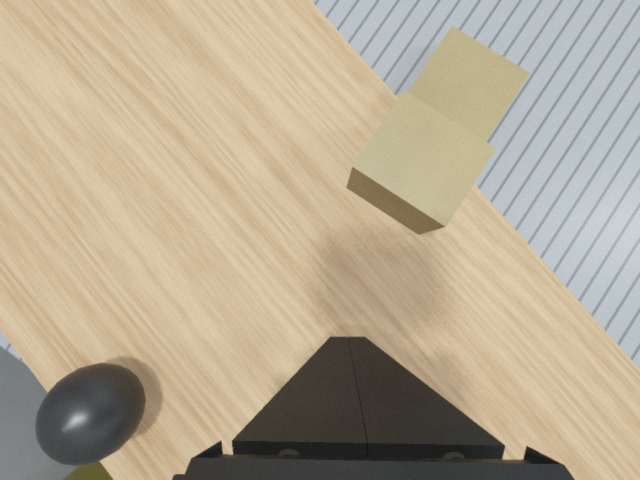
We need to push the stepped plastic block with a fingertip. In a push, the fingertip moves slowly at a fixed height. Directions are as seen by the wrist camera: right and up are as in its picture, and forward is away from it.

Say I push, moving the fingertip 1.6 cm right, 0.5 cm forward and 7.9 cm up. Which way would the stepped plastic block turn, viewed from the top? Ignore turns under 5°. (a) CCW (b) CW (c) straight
b
